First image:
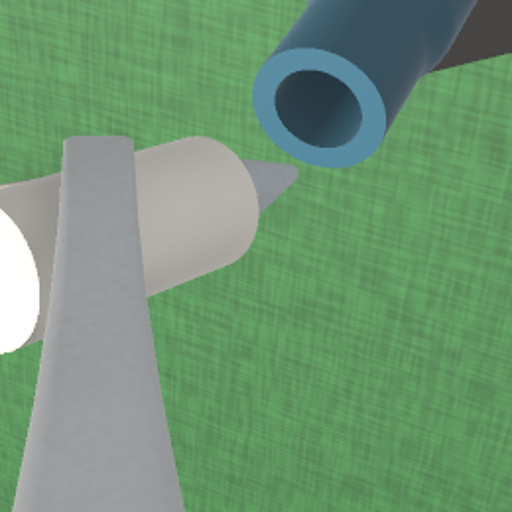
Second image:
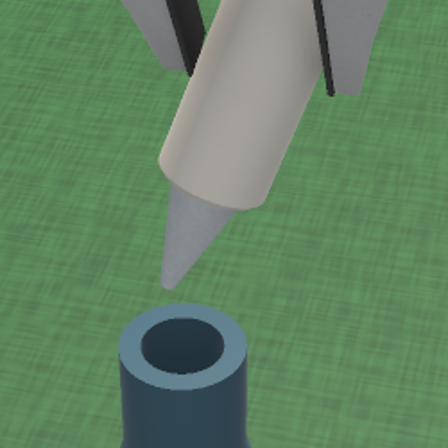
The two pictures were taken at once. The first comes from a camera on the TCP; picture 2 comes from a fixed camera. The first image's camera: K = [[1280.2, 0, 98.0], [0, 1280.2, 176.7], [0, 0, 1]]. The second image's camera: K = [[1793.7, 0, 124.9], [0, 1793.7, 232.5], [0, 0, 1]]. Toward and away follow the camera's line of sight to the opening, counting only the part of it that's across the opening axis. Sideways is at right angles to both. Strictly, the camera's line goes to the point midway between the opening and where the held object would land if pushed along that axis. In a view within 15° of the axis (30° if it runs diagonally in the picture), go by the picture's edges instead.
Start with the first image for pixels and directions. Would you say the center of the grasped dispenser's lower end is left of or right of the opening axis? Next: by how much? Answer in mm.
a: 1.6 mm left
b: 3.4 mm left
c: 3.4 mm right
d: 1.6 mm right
d
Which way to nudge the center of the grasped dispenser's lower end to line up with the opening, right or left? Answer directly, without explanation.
Left
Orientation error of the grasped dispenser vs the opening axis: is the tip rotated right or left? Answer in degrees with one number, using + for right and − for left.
22
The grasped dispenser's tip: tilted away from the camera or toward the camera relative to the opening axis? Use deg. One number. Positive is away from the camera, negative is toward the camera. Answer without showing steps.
11
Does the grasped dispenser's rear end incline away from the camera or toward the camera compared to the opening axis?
Toward
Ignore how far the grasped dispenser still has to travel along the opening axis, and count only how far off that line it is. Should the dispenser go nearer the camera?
Yes
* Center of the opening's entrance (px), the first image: (317, 109)
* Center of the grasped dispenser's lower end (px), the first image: (291, 172)
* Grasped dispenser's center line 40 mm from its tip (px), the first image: (59, 250)
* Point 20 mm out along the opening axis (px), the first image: (256, 200)
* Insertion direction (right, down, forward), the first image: [0.47, -0.56, 0.68]
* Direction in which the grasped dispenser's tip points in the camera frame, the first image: [0.68, -0.19, 0.71]
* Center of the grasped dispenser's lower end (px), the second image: (167, 285)
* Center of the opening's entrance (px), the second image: (182, 345)
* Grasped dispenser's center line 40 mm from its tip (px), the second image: (278, 19)
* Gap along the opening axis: 11.5 mm
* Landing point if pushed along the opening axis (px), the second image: (169, 348)
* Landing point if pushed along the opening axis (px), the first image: (324, 122)
